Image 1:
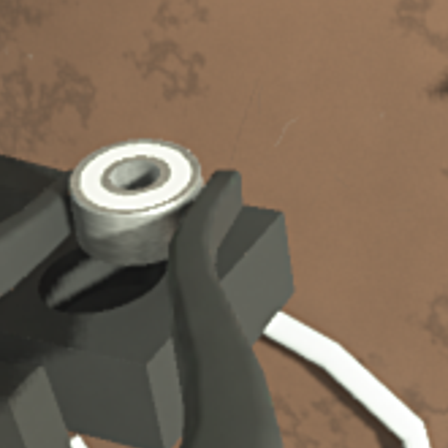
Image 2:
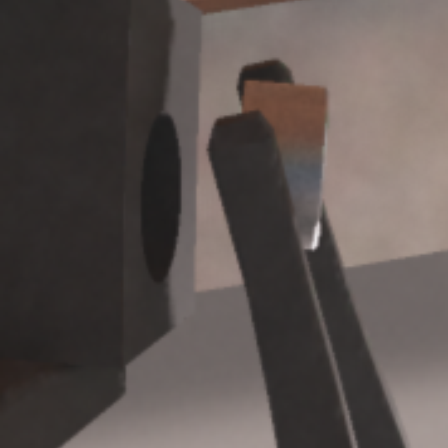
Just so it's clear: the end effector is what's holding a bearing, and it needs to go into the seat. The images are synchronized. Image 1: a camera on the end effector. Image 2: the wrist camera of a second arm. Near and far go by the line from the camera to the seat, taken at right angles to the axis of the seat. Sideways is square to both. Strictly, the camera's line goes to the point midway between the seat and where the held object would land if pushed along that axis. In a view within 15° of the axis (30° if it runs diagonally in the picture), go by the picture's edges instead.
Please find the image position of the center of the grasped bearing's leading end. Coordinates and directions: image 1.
(141, 223)
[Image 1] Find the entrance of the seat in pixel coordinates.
(103, 274)
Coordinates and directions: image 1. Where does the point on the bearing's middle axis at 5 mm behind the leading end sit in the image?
(138, 196)
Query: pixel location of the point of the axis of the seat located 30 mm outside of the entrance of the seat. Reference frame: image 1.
(63, 95)
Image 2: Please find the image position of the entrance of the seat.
(162, 197)
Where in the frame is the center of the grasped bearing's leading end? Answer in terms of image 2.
(239, 161)
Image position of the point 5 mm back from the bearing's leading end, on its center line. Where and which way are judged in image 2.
(284, 165)
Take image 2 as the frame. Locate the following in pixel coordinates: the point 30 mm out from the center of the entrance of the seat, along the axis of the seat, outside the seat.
(446, 206)
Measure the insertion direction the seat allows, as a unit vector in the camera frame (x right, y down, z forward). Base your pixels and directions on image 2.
[-1.00, -0.02, 0.08]
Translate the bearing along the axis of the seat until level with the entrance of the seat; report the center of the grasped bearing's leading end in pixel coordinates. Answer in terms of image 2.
(174, 159)
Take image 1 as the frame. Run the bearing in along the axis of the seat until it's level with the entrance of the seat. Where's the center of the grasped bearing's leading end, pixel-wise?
(149, 264)
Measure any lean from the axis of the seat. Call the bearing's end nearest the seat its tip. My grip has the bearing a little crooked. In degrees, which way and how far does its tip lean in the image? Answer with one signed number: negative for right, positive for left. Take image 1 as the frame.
3.4°
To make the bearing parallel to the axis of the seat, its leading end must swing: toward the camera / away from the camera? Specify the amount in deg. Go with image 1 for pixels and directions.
toward, 7.3°
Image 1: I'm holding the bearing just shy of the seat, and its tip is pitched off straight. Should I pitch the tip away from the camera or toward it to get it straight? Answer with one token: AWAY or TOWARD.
TOWARD
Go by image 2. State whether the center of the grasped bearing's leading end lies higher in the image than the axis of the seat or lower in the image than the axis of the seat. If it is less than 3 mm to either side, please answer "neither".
higher
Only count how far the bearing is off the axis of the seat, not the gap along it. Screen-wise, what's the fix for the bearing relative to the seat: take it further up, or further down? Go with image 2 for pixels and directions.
Take it further down on the screen.
